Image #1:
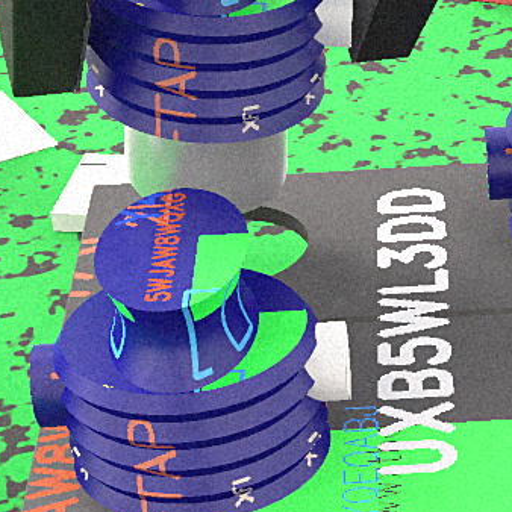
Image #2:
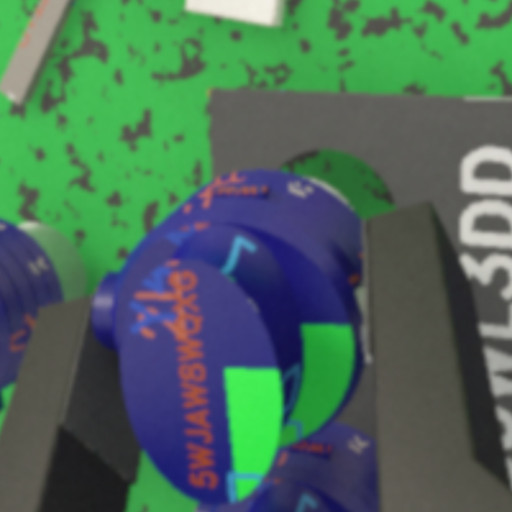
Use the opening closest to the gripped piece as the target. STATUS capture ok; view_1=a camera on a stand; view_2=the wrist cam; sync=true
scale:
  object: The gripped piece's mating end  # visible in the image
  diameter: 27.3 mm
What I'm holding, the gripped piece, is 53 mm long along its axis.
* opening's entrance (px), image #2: (328, 220)
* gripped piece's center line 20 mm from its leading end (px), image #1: (206, 71)
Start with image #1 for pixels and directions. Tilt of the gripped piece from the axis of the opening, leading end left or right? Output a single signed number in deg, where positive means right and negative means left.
-7
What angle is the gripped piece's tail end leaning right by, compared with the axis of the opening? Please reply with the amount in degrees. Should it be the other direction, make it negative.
7
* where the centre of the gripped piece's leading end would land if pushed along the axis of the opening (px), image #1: (216, 247)
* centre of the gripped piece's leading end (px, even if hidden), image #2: (295, 243)
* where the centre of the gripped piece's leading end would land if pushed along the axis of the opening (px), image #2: (321, 224)
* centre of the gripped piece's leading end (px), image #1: (206, 175)
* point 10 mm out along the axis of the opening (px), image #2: (311, 232)
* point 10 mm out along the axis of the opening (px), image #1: (218, 193)
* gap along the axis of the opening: 14.2 mm
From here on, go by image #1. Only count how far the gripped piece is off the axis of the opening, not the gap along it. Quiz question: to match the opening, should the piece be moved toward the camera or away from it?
Away from it
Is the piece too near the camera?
Yes
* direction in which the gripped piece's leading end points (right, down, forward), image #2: [0.20, -0.23, 0.95]
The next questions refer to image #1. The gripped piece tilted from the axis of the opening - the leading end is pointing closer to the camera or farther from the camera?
farther
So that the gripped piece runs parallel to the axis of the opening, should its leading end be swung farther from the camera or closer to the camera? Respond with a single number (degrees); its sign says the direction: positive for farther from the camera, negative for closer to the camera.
-6
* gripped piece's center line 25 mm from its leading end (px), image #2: (258, 298)
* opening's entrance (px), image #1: (225, 244)
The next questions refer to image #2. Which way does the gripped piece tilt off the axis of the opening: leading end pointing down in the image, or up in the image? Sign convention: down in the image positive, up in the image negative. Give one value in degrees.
-5
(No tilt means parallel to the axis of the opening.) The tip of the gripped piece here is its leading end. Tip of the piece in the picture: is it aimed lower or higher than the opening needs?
higher
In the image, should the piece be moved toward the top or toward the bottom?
Top
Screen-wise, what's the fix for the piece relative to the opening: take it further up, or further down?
Take it further up on the screen.
